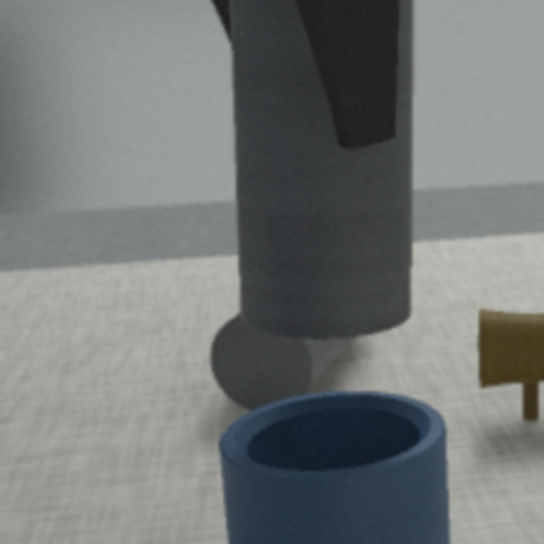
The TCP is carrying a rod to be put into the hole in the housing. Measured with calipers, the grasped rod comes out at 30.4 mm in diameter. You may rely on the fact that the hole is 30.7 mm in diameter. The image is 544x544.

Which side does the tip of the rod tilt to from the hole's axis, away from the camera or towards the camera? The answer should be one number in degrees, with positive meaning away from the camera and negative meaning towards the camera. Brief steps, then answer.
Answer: If it were straight, the rod would be seen about 73° from end-on
It's seen about 73° from end-on
Its top leans 73 - 73 = 0°
Answer: 0

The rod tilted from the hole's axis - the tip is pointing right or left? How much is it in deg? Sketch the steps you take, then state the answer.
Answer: Tip at (327, 312)
30 mm back along its center line: (325, 147)
If it were straight, that would be at (316, 147)
The difference has a component of 8.9 px right
At about 5.85 px/mm, that's 8.9 / 5.85 = 1.5 mm
Its top leans asin(1.5 / 30) = 3° that way, so its tip points left
Answer: Left, 3°

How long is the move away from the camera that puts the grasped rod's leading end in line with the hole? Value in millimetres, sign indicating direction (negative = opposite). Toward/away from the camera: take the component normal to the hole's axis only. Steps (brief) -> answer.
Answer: Tip at (327, 312), hole at (333, 429)
Gap along the axis ≈ 19.6 mm
Pushed straight in, it lands at (333, 414)
Its miss has a component of 15.5 px away from the camera
Scale that way ≈ 2.06 px/mm
Offset = 15.5 / 2.06 = 7.5 mm
Answer: -7.5

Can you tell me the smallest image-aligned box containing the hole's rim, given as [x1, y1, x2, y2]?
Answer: [245, 398, 419, 465]

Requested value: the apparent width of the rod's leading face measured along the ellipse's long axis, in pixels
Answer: 171 px

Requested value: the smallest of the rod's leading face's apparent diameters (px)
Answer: 50 px

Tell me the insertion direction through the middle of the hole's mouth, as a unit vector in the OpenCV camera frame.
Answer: [0.02, 0.97, 0.25]
